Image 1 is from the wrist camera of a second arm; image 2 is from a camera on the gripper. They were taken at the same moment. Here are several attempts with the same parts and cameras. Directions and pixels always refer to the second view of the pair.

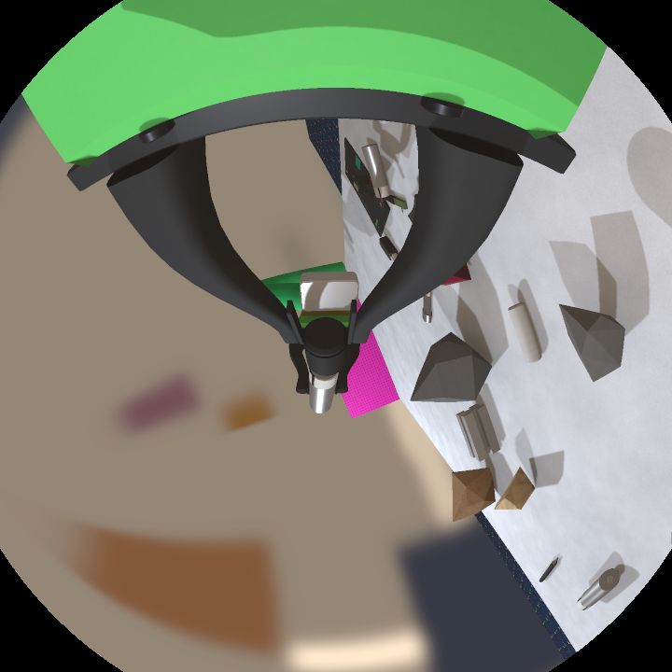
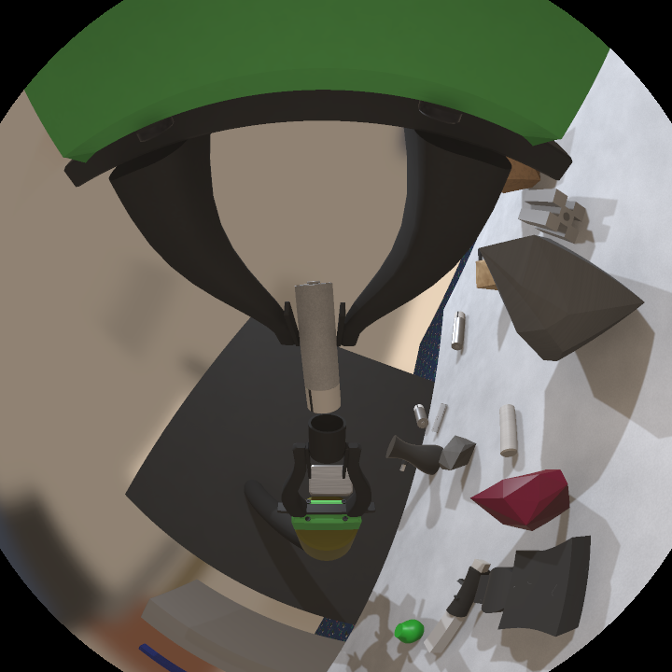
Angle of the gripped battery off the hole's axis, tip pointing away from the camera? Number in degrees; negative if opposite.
0
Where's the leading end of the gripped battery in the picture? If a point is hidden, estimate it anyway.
[324, 405]

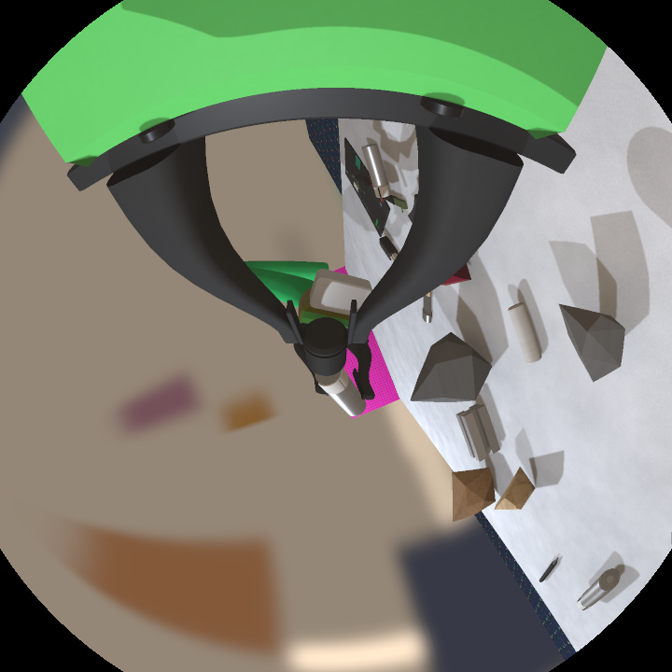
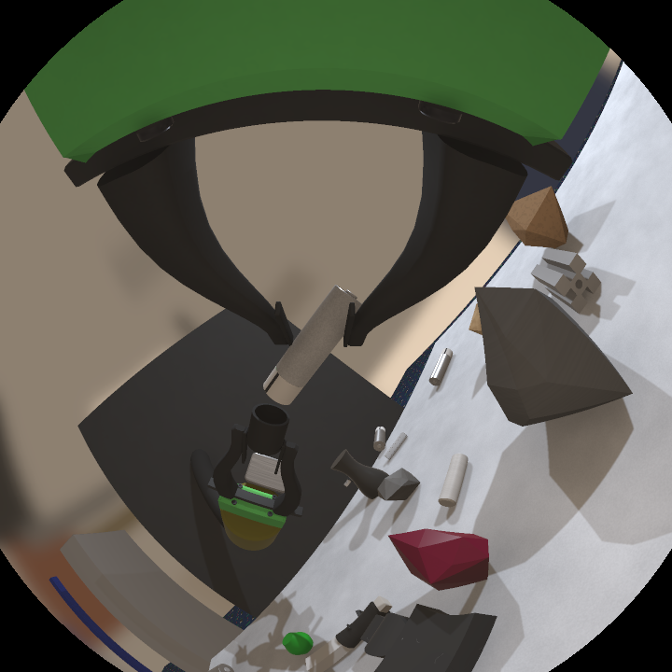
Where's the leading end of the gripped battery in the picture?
[277, 393]
